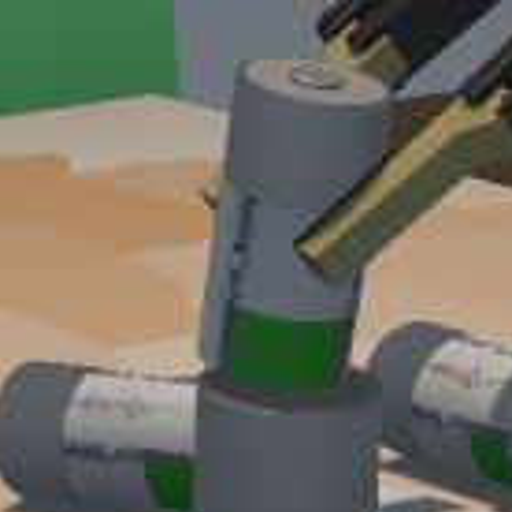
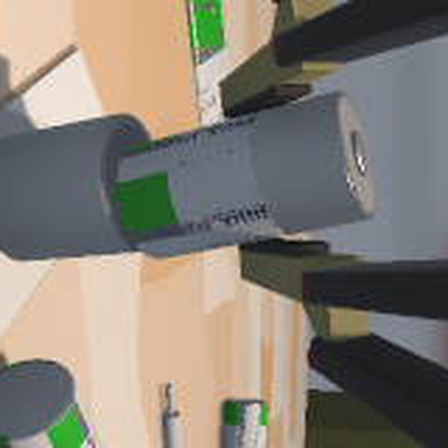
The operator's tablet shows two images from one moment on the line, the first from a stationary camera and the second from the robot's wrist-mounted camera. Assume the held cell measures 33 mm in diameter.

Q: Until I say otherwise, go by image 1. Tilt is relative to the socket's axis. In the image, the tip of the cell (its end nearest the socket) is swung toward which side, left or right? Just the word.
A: left
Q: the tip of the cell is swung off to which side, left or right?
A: left
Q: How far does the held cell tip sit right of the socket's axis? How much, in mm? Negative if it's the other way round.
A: -4.0
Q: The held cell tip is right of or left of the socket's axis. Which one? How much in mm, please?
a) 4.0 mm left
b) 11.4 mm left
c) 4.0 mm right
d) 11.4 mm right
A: a
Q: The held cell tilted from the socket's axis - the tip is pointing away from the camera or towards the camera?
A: away
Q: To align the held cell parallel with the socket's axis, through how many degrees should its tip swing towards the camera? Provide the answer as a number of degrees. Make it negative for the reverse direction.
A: 3
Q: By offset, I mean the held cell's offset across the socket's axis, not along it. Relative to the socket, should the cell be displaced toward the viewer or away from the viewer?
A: Toward the viewer
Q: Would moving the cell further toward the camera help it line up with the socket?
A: Yes
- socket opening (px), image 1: (289, 383)
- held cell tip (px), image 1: (272, 361)
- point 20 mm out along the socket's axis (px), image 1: (293, 291)
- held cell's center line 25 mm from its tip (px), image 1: (289, 249)
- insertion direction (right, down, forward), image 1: [-0.05, 0.89, 0.46]
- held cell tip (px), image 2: (149, 202)
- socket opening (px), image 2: (135, 182)
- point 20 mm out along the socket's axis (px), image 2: (200, 173)
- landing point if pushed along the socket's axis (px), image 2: (140, 203)
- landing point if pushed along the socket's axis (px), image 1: (271, 375)
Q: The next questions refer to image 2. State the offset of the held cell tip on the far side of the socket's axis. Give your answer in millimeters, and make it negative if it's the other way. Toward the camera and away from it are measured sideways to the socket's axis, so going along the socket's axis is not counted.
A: 1.1
